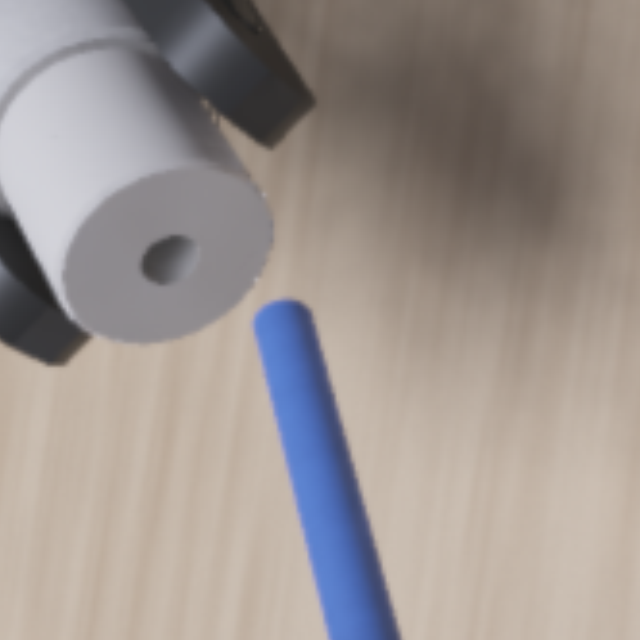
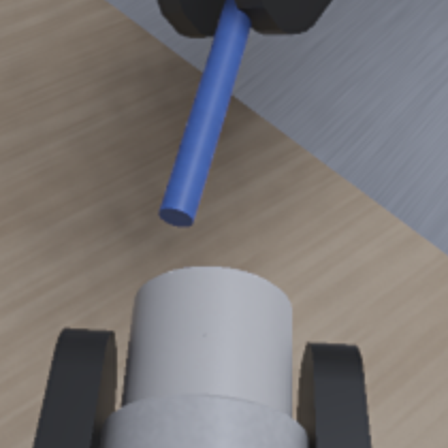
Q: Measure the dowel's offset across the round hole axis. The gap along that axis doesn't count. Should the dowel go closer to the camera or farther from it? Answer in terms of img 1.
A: Farther
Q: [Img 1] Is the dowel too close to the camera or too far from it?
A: Too close
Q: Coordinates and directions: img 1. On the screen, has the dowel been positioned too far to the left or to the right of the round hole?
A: It has been positioned too far to the right.
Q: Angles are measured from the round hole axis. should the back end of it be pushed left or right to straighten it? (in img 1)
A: right
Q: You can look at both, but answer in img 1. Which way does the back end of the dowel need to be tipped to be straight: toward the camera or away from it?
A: The back end needs to be tipped away from the camera.
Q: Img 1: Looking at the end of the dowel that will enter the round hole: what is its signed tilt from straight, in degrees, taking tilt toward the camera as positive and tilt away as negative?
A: -4°
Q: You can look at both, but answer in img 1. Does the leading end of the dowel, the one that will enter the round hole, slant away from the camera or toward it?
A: away
